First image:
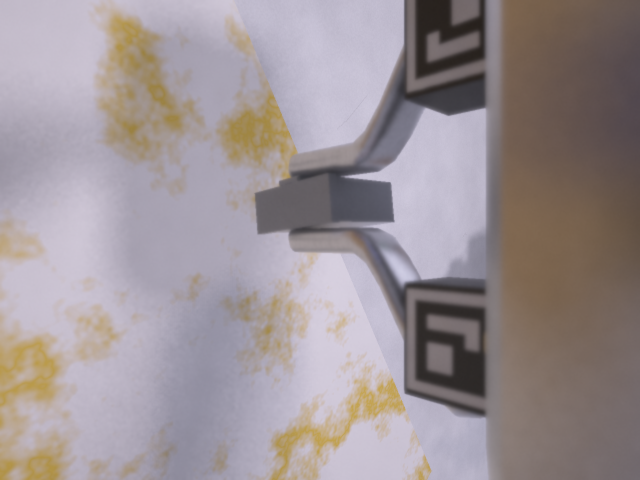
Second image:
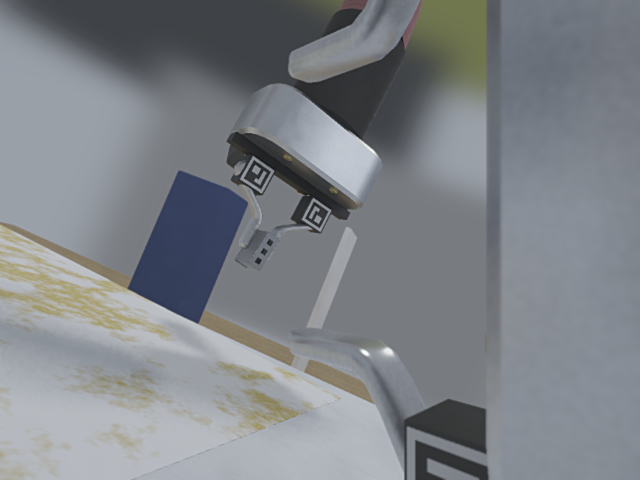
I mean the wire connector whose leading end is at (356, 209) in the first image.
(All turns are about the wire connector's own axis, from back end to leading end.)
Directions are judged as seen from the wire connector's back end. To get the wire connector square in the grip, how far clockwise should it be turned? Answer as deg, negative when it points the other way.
5
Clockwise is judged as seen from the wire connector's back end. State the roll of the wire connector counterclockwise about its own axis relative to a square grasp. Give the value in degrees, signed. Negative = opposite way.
5
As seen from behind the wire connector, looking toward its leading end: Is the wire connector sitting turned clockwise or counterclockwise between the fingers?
counterclockwise
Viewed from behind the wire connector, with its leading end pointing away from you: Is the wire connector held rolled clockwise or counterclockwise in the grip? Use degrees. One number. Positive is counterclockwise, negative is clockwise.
5
